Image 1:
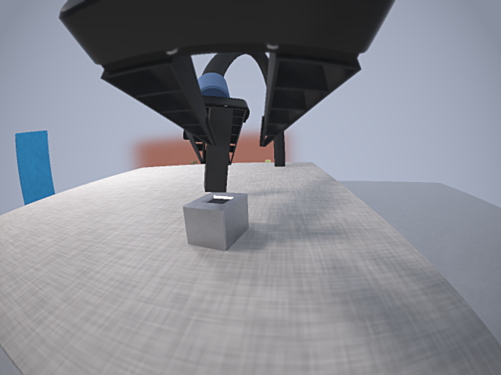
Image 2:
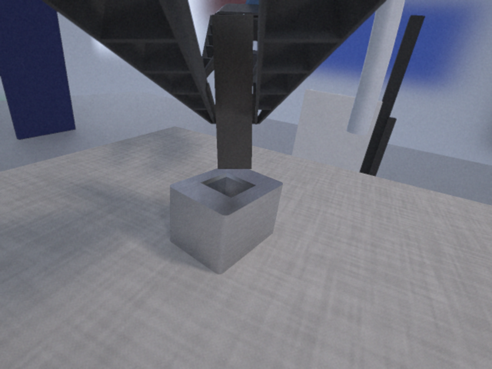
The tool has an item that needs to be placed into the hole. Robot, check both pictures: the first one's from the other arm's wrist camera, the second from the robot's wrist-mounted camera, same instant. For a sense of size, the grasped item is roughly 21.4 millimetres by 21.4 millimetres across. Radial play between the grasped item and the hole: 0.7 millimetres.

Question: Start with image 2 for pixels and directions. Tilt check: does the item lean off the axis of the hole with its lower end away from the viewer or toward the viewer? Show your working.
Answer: If it were straight, the item would be seen about 69° from end-on
It's seen about 73° from end-on
Its rear end leans 73 - 69 = 4° away from the viewer, so its lower end points toward the viewer
=> Toward

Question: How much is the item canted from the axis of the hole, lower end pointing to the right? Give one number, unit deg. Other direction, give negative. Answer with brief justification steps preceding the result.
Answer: Lower end at (235, 164)
50 mm back along its center line: (234, 83)
If it were straight, that would be at (244, 84)
The difference has a component of 10.0 px to the left
At about 1.7 px/mm, that's 10.0 / 1.7 = 5.9 mm
Its rear end leans asin(5.9 / 50) = 7° that way, so its lower end points to the right
=> 7

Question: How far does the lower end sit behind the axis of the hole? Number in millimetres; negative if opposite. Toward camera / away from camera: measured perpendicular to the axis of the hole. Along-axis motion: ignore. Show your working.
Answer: Image 2: lower end at (235, 164), hole at (228, 184)
Image 1: lower end at (214, 189), hole at (217, 199)
Let g be the gap along the axis, d the offset away from image 2's camera, and s the offset to the right in image 2
s ≈ 3.3 mm
In image 2 it looks 13.5 mm out along the axis: 0.9 g + 0.44 d = 13.5
In image 1 it looks 10.9 mm out along the axis: 0.96 g - 0.27 d - 0.03 s = 10.9
Solving: g = 12.8 mm, d = 4.6 mm
=> 4.6

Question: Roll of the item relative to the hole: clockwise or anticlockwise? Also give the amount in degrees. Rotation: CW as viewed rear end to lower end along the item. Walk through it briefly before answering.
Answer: Across its lower end, its midline runs from (219, 164) to (251, 164)
Matched to the hole, that would run from (223, 161) to (248, 167)
So it's rolled about 36° anticlockwise
=> Anticlockwise, 36 deg

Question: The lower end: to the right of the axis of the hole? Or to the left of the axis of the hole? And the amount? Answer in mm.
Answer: Right, 3.3 mm

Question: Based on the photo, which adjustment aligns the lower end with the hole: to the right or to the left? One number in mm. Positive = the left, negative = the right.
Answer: 3.3
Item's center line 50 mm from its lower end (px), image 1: (217, 141)
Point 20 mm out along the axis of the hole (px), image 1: (216, 181)
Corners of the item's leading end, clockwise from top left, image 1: (203, 186), (223, 186), (226, 192), (205, 192)
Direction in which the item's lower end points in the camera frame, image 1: [-0.10, 0.95, 0.30]
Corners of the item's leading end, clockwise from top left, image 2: (221, 159), (251, 160), (251, 169), (217, 169)
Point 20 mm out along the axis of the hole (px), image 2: (231, 155)
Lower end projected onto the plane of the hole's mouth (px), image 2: (233, 181)
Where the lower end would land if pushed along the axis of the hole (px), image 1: (215, 201)

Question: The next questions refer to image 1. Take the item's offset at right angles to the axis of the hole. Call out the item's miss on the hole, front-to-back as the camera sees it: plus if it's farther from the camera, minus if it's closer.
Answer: -5.2 mm

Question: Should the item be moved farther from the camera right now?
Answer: Yes
